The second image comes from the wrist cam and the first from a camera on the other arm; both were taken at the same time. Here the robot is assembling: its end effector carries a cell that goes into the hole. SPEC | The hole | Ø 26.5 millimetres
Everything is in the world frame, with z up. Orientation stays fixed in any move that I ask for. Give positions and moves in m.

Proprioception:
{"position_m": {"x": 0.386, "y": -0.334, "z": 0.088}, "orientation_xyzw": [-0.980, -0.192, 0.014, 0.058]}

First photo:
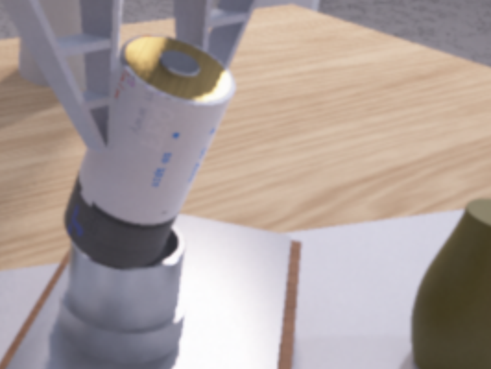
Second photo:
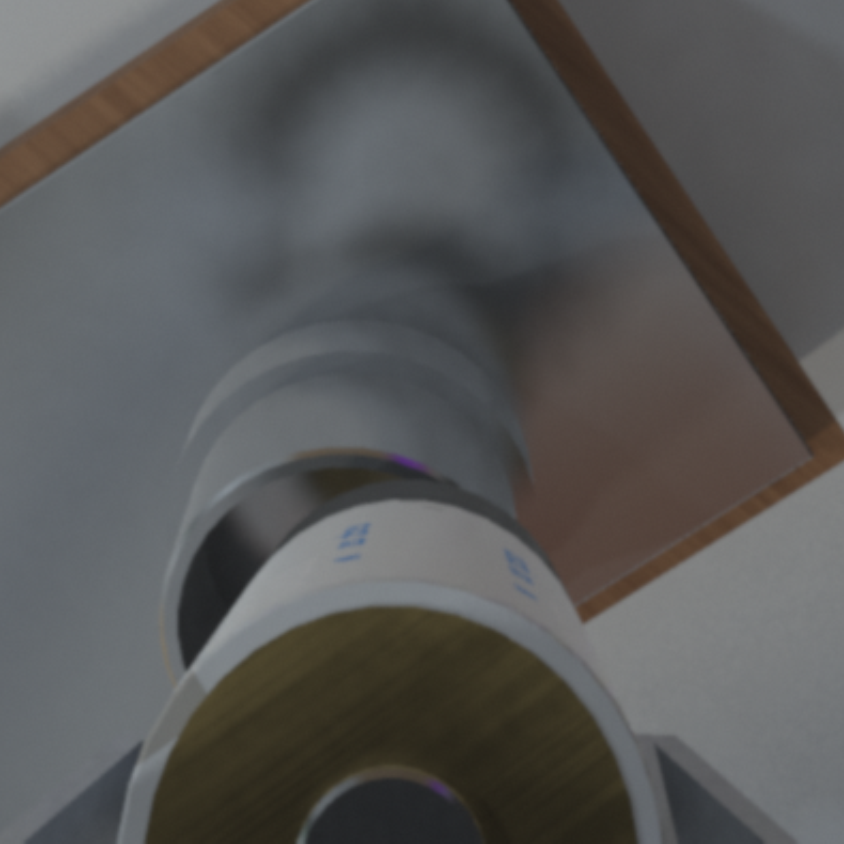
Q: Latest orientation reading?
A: [-0.980, -0.192, 0.014, 0.058]
